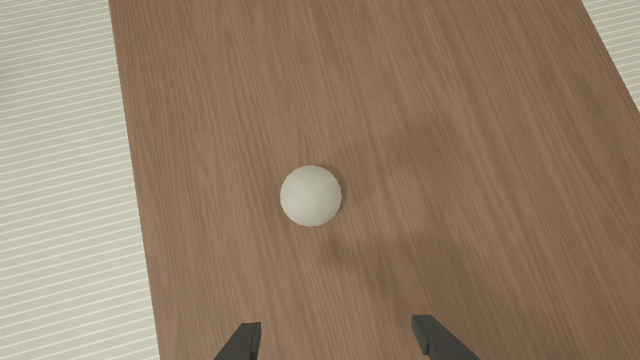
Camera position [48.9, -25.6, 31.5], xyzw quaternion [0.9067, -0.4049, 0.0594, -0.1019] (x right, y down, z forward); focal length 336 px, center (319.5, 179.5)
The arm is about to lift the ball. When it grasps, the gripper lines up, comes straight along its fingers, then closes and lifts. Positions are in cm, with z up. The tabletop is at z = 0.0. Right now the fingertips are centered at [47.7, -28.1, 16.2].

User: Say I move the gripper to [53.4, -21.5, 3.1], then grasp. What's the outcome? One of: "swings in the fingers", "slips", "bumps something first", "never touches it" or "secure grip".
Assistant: secure grip

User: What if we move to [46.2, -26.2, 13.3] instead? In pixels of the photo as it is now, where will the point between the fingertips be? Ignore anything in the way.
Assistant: [284, 309]

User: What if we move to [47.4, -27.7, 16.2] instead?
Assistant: [324, 323]
